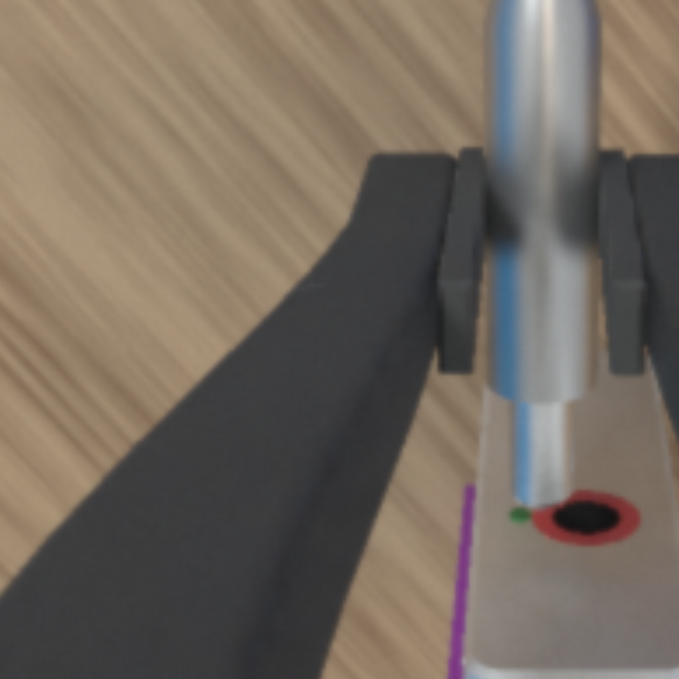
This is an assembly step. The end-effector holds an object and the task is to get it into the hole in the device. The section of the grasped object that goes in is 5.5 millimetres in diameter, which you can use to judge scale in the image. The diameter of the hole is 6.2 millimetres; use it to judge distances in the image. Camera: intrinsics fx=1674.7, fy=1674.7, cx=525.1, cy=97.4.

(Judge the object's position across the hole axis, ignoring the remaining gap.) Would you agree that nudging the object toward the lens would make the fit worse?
Yes
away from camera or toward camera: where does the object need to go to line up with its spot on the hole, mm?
away from camera, 3.7 mm
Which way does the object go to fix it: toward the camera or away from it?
Away from the camera, 3.7 mm.
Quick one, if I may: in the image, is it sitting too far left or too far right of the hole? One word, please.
left
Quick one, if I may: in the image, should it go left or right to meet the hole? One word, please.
right
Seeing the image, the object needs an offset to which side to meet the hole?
The right
